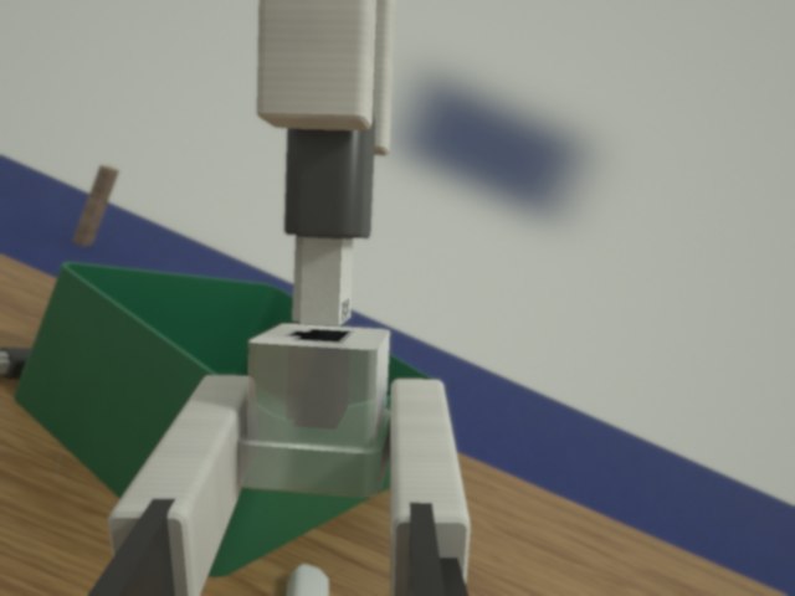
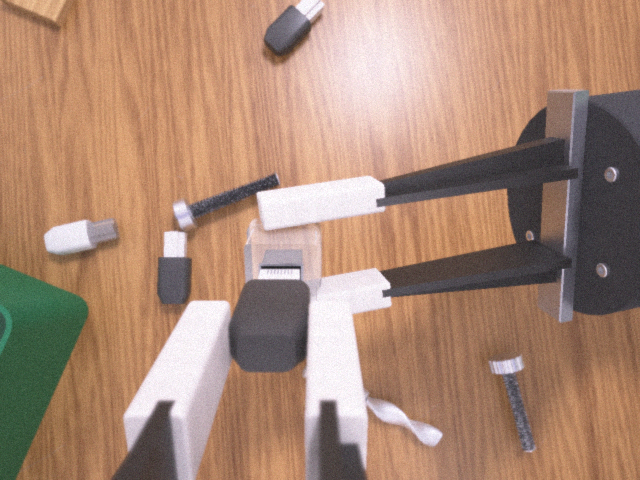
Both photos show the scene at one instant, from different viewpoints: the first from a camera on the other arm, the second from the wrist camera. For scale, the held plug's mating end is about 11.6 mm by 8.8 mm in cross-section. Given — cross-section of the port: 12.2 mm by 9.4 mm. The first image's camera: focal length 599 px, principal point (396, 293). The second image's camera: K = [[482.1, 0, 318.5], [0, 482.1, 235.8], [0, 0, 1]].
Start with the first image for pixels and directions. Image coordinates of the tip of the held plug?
(326, 321)
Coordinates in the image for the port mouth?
(324, 335)
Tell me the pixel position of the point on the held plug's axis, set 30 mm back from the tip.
(332, 150)
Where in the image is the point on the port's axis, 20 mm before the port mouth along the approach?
(328, 222)
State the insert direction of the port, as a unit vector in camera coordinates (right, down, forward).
[-0.05, 0.99, 0.09]
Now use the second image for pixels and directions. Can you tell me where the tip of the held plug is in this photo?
(280, 279)
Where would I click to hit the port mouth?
(281, 276)
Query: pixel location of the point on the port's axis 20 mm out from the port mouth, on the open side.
(275, 305)
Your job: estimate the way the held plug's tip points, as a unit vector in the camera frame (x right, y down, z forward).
[0.00, -0.30, 0.95]
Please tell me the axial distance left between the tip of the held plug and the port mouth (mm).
2.5 mm
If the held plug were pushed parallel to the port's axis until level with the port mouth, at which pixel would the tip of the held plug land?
(281, 276)
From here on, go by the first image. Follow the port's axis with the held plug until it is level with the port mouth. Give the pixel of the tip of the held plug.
(325, 335)
